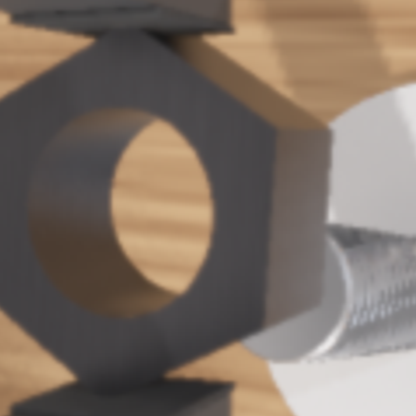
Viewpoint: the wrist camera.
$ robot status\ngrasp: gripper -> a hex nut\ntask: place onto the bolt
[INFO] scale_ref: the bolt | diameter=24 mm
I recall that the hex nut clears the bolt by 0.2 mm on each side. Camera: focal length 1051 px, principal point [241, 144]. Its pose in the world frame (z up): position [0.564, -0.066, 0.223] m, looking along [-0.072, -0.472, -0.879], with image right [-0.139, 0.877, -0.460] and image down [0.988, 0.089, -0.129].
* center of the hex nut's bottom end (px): [191, 203]
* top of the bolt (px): [282, 290]
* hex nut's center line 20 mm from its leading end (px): [117, 212]
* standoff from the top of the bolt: 31 mm
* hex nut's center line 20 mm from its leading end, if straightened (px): [105, 189]
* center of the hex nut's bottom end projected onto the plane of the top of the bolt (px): [288, 218]

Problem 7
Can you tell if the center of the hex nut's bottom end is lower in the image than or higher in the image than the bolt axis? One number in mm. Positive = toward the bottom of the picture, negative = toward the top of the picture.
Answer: -11

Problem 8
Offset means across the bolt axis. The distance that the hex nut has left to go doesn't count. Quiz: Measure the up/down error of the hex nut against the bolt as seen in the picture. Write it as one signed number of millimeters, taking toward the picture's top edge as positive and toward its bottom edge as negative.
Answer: +11 mm

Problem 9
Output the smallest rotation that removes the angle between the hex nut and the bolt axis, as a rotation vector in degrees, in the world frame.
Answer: [6, -7, 0]

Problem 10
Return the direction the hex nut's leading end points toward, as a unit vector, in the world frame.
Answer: [-0.12, -0.10, -0.99]

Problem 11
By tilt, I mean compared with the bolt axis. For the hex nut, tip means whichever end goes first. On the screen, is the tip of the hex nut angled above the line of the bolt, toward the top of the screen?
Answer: Yes

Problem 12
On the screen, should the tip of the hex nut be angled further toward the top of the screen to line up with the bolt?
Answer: No

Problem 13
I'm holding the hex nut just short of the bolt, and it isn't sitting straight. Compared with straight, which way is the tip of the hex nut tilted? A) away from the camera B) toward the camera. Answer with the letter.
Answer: A

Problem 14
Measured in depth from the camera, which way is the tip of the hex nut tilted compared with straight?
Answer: Away from the camera
